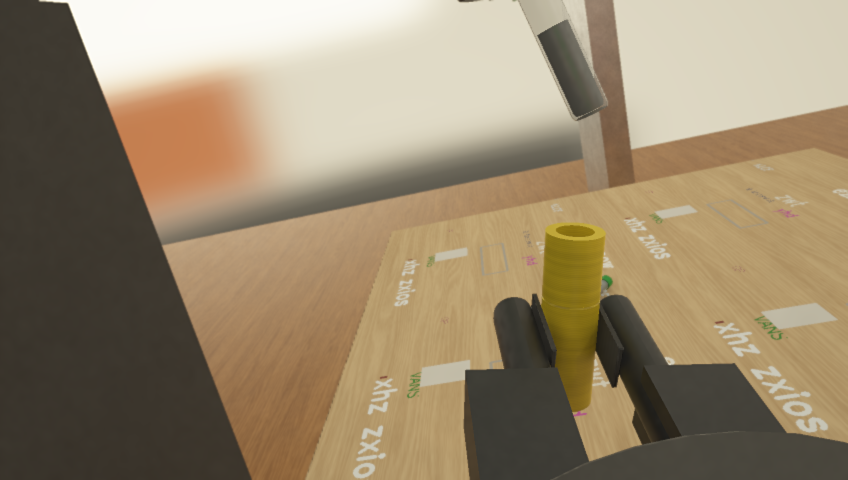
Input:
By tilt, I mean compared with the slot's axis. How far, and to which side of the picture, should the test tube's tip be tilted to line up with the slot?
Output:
27° to the left
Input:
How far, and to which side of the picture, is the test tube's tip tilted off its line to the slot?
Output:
27° to the right
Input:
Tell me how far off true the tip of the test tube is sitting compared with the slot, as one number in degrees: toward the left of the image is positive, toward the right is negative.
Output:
-27°
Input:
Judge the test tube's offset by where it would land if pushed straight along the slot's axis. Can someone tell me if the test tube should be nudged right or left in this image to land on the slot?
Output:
It should be nudged left.
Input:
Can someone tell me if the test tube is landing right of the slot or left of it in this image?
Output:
It's landing right of it.
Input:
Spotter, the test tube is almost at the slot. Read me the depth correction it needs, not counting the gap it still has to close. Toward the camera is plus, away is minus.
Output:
-2.6 mm
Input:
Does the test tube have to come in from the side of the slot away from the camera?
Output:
No
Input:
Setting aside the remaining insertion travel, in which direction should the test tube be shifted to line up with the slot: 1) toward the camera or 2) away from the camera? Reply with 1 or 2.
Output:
2
